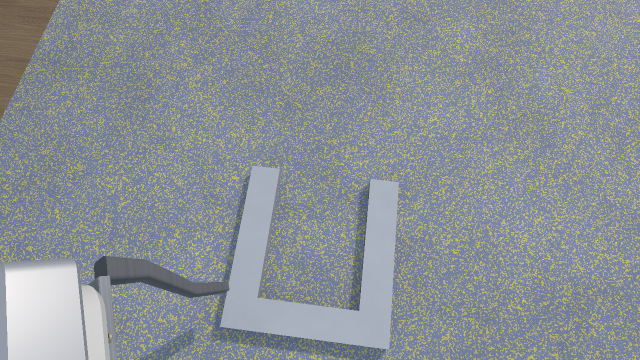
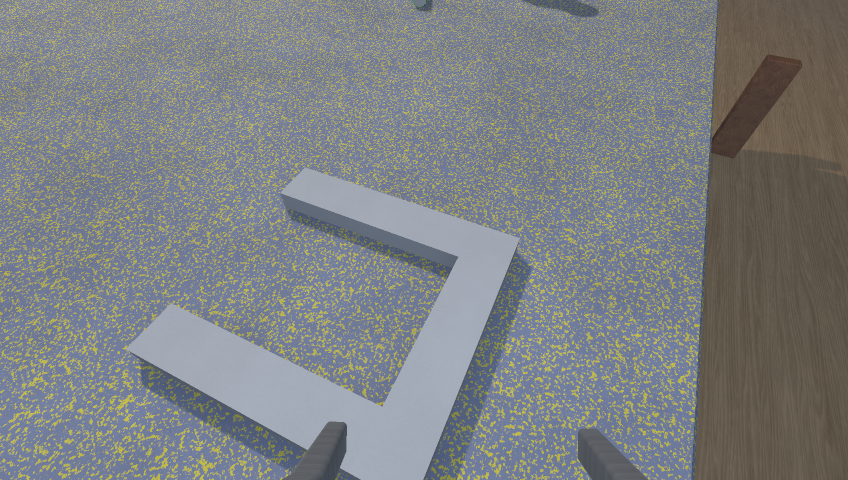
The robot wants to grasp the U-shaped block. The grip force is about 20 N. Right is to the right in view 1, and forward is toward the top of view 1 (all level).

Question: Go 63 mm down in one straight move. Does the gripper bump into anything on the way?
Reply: Yes
